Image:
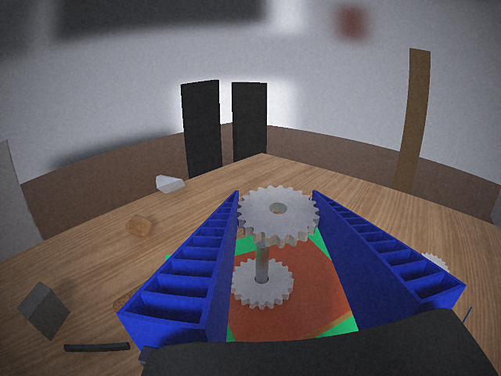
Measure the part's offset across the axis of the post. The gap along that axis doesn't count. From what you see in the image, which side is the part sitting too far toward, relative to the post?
The right

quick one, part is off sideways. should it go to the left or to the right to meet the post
to the left

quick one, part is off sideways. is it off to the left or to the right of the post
to the right

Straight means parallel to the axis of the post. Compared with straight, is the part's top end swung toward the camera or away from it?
The top end is swung toward the camera.

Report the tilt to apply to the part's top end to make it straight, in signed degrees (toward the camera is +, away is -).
-8°

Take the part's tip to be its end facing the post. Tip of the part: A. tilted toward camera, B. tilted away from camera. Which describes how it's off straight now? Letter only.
B
